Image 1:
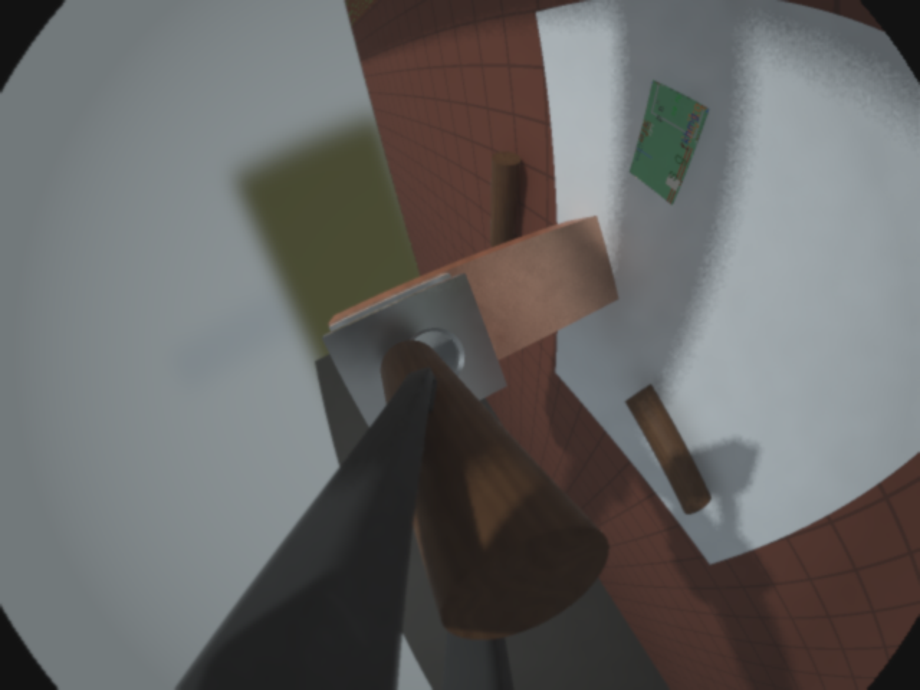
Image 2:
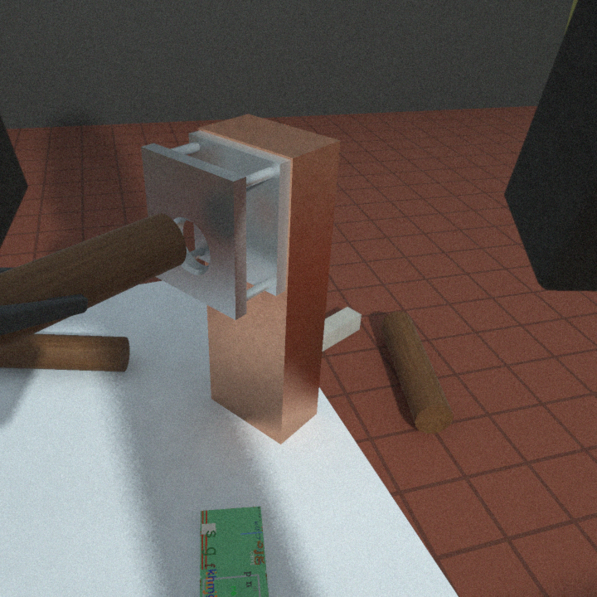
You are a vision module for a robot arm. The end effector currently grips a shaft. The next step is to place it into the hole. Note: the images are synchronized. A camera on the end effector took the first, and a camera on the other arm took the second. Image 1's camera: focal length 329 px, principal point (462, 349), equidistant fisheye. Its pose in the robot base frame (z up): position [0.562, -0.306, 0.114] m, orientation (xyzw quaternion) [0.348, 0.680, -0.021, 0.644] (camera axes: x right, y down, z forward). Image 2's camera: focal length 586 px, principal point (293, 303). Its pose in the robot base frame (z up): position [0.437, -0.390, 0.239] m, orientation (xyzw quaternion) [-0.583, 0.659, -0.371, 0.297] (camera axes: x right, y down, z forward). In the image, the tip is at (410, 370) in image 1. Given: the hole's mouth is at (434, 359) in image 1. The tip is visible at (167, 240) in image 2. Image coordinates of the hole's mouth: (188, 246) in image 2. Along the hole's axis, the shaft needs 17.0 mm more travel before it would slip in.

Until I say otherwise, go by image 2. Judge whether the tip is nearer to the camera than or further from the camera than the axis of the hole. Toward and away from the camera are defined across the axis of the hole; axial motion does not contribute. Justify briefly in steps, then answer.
Image 2: tip at (167, 240), hole at (188, 246)
Image 1: tip at (410, 370), hole at (434, 359)
Let g be the gap along the axis, d the offset away from image 2's camera, and s the offset downward in image 2
s ≈ -6.8 mm
In image 2 it looks 7.3 mm out along the axis: 0.82 g + 0.57 d + 0.01 s = 7.3
In image 1 it looks -2.4 mm out along the axis: 0.32 g + 0.89 d - 0.32 s = -2.4
Solving: g = 16.7 mm, d = -11.2 mm
=> Nearer

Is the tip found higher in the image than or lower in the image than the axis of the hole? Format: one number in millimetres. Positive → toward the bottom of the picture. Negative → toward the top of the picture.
-6.8

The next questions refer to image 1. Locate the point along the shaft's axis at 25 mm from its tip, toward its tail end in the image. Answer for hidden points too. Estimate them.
(421, 390)

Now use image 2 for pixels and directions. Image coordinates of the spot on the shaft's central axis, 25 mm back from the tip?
(122, 259)

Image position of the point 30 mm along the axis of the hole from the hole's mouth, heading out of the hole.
(139, 268)

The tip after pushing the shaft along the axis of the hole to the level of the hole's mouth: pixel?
(195, 228)

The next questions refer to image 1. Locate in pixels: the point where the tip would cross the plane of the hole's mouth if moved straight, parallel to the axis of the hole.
(406, 359)
